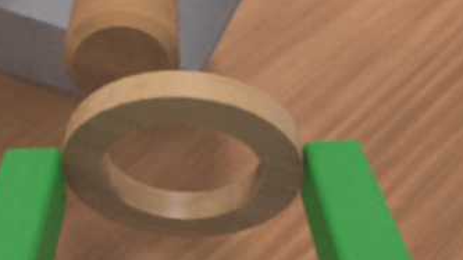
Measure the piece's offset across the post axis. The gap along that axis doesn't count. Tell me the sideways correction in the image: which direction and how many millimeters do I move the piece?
Left, 11 mm

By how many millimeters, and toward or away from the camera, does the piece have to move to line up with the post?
6 mm toward the camera.

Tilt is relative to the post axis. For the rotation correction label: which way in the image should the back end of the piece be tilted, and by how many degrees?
Right, 3°

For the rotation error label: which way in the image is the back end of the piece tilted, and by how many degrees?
Left, 3°

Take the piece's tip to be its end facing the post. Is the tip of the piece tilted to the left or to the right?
The tip is tilted to the right.

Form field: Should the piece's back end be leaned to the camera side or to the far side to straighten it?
The back end should be leaned 11° to the camera side.

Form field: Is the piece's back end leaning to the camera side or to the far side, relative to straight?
The back end leans 11° to the far side.
